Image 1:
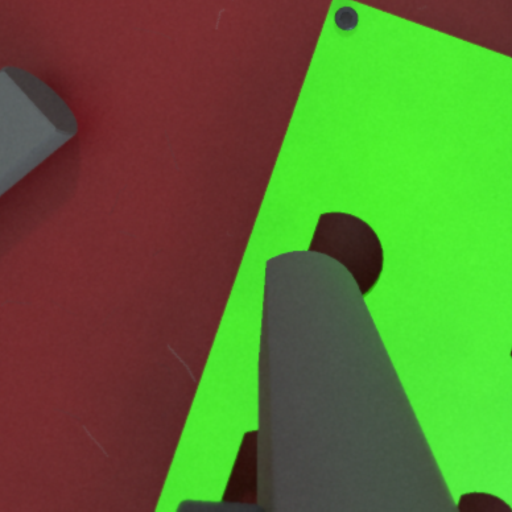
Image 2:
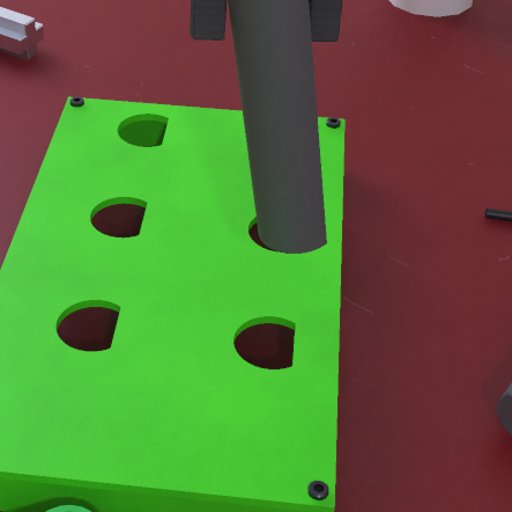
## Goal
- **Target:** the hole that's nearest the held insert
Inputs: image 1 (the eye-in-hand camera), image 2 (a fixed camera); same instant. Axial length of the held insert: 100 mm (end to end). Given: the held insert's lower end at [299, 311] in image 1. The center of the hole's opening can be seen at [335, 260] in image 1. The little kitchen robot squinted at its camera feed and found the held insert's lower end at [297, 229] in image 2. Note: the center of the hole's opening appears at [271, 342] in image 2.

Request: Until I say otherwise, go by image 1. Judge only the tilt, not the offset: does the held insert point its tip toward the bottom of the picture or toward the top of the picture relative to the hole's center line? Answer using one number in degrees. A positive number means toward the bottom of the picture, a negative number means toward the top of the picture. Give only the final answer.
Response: -2
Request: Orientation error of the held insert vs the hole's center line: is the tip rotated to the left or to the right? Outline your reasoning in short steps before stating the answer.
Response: Tip at [299, 311]
50 mm back along its center line: [318, 435]
If it were straight, that would be at [259, 429]
The difference has a component of 58.7 px to the right
At about 7.34 px/mm, that's 58.7 / 7.34 = 8.0 mm
Its back end leans asin(8.0 / 50) = 9° that way, so its tip points to the left
Answer: left
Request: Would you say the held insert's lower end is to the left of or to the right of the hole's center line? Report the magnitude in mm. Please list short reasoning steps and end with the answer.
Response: Tip at [299, 311], hole at [335, 260]
Gap along the axis ≈ 54.6 mm
Pushed straight in, it lands at [319, 250]
Its miss has a component of 15.5 px to the left
Scale that way ≈ 3.49 px/mm
Offset = 15.5 / 3.49 = 4.4 mm
Answer: left, 4.4 mm
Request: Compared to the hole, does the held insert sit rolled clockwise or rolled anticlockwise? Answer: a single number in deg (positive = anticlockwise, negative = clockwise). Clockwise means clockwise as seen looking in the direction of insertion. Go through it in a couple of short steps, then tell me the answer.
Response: Across its tip, its midline runs from [251, 311] to [345, 311]
Matched to the hole, that would run from [253, 300] to [343, 322]
So it's rolled about 14° anticlockwise
Answer: +14
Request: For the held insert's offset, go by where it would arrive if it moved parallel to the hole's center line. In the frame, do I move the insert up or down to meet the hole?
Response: down
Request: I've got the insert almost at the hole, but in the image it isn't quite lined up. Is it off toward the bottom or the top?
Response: top
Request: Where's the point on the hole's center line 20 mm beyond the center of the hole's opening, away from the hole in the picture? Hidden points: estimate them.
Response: [330, 279]
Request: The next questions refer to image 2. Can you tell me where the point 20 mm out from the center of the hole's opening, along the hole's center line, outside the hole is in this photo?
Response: [275, 302]
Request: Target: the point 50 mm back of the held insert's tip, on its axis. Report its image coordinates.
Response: [285, 100]
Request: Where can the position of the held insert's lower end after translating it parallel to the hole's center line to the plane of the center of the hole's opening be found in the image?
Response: [285, 345]
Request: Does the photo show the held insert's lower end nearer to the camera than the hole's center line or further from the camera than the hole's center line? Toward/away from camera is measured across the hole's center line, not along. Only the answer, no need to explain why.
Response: nearer
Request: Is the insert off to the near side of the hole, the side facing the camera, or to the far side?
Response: near
